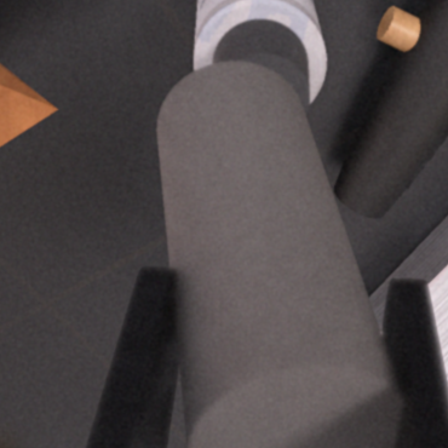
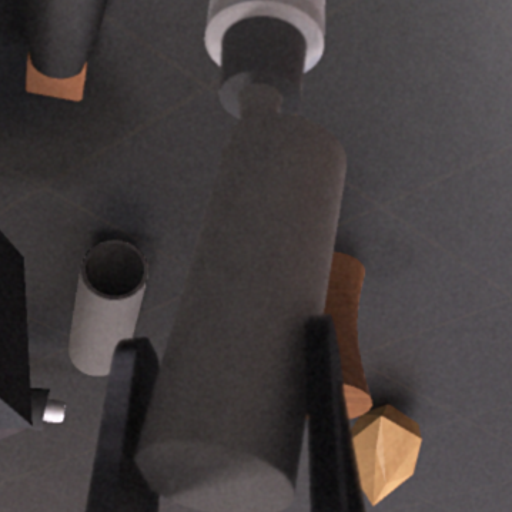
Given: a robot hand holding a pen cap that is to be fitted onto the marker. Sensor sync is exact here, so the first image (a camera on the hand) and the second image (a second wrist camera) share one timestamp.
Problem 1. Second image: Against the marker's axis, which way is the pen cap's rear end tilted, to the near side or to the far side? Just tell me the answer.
near side
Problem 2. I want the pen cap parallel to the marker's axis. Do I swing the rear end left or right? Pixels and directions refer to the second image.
right
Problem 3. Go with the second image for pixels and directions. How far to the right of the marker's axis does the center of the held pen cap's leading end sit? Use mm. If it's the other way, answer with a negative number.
+4.2
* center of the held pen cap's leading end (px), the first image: [231, 127]
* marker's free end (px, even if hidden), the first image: [265, 122]
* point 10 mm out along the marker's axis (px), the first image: [269, 162]
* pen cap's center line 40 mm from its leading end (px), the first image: [288, 387]
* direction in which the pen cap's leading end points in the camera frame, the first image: [-0.18, -0.67, 0.72]
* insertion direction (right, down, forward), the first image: [-0.08, -0.61, 0.79]
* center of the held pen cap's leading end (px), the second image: [285, 154]
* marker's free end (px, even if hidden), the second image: [256, 135]
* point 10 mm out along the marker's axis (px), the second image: [251, 195]
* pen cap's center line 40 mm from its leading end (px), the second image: [224, 431]
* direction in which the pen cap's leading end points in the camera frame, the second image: [0.16, -0.66, 0.73]
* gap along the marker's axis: 3.0 mm
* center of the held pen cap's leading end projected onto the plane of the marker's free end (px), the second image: [286, 136]
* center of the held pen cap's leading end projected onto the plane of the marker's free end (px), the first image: [231, 116]
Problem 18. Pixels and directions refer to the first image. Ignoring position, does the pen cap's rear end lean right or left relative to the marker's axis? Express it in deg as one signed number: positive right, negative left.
+6
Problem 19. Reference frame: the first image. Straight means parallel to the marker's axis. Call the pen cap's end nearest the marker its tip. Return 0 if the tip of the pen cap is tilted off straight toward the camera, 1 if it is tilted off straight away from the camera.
0
